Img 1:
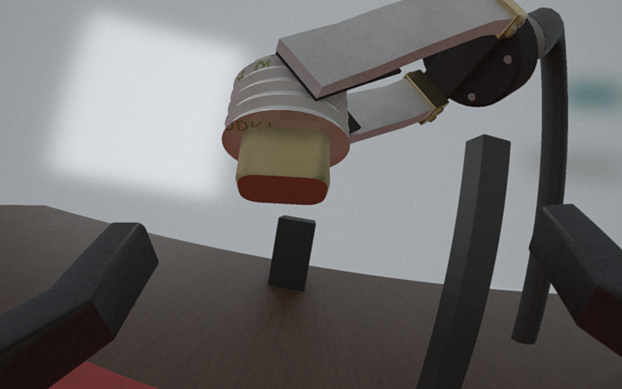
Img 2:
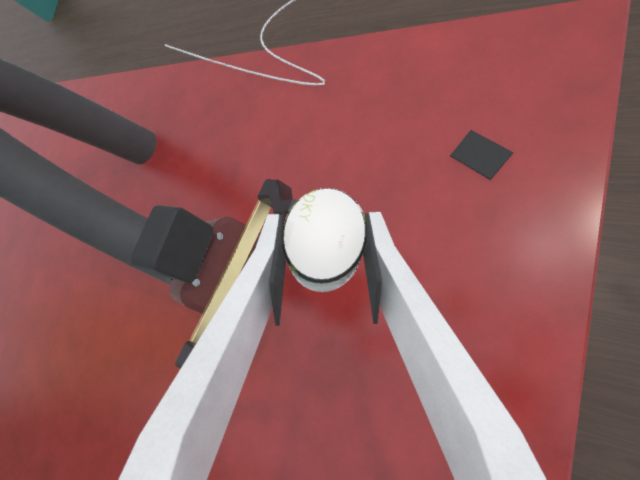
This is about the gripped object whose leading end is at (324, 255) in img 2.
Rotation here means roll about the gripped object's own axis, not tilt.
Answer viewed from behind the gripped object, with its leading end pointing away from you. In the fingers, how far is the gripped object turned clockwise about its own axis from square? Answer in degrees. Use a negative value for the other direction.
13

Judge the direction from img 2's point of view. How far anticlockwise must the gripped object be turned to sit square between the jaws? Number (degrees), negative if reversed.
13

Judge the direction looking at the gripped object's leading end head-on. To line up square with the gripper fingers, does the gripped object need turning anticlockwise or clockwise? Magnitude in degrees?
Clockwise, 13 degrees

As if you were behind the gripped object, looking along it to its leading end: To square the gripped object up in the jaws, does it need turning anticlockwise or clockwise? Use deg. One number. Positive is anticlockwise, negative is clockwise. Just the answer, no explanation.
13
